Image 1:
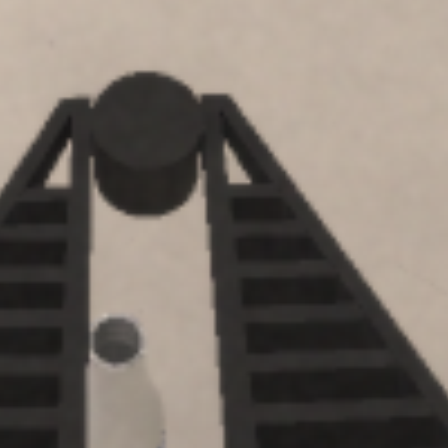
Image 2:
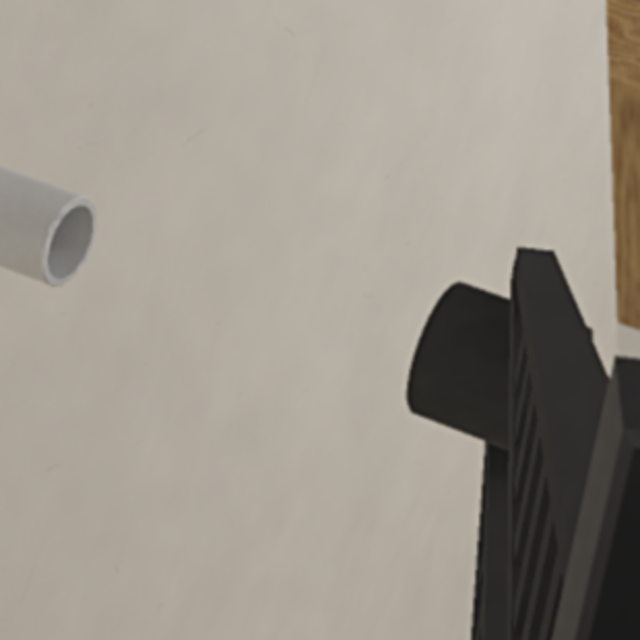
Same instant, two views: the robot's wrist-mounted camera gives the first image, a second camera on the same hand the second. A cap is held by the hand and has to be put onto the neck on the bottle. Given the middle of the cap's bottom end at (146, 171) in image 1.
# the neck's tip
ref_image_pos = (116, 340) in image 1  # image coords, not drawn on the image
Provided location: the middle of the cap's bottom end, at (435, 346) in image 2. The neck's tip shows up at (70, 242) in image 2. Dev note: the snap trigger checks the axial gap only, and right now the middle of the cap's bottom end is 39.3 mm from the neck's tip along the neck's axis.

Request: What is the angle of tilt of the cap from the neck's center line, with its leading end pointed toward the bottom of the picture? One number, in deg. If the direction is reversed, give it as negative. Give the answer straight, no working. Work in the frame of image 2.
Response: 0

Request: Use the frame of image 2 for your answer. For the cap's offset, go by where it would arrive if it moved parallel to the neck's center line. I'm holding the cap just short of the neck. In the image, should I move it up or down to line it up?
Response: down

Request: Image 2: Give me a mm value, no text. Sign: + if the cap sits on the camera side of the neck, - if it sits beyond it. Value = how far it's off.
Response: -12

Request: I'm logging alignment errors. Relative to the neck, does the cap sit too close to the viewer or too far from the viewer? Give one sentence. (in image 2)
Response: It sits too far from the viewer.
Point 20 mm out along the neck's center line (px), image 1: (114, 295)
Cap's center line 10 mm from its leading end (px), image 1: (146, 138)
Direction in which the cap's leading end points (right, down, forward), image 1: [0.03, 0.58, 0.81]
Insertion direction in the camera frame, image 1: [0.03, 0.58, 0.81]
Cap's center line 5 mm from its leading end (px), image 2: (477, 362)
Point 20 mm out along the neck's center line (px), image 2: (231, 302)
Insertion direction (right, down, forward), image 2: [-0.91, -0.31, 0.29]
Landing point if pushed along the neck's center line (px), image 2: (128, 233)
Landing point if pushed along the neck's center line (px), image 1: (145, 278)

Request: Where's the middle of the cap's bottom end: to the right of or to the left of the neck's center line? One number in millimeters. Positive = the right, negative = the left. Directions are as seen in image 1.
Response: 5
